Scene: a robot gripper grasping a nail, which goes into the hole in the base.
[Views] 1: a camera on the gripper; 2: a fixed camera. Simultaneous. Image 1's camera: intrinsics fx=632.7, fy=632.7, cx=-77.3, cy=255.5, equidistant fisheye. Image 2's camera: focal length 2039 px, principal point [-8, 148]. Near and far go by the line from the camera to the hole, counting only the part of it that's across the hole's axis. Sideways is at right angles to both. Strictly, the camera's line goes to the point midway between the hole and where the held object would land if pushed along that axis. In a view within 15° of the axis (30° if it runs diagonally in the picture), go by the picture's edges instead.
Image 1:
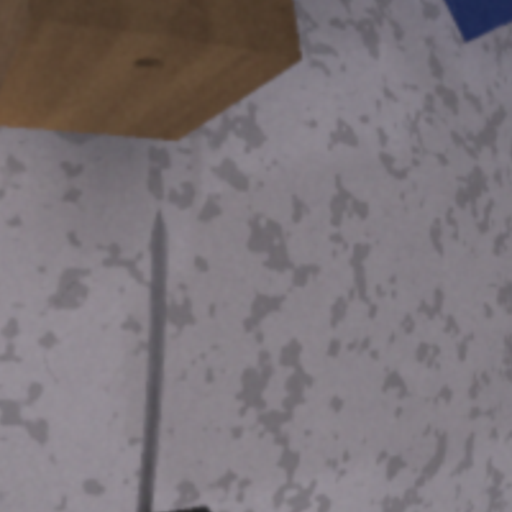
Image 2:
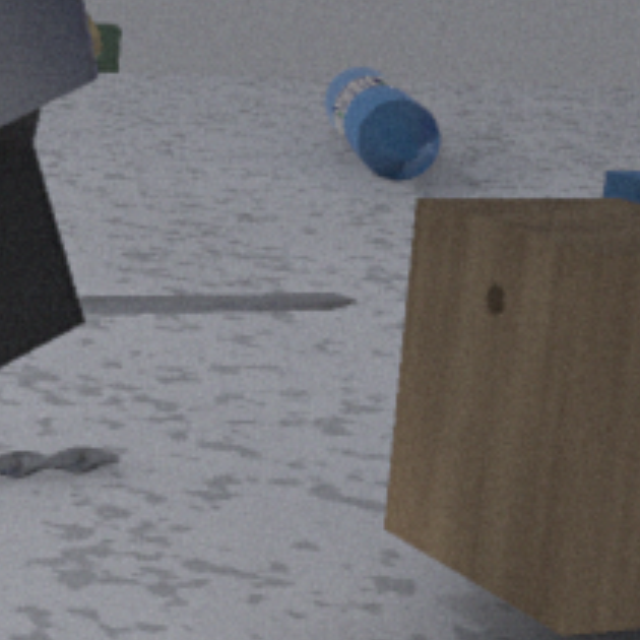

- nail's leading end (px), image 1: [159, 208]
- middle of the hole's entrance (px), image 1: [148, 64]
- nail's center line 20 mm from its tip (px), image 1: [154, 380]
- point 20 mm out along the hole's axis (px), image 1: [153, 223]
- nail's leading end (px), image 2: [355, 301]
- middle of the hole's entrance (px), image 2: [493, 299]
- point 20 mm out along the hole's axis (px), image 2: [337, 302]
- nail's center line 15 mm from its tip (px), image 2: [232, 303]
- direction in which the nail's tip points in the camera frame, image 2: [0.93, 0.01, 0.38]
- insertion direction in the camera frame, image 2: [0.93, 0.01, 0.38]
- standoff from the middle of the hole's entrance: 18.2 mm
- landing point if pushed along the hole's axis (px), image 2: [497, 298]
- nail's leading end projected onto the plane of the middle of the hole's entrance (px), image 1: [153, 64]

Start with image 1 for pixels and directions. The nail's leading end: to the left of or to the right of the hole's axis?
right

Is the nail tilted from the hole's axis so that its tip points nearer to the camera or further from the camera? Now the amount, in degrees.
0 degrees
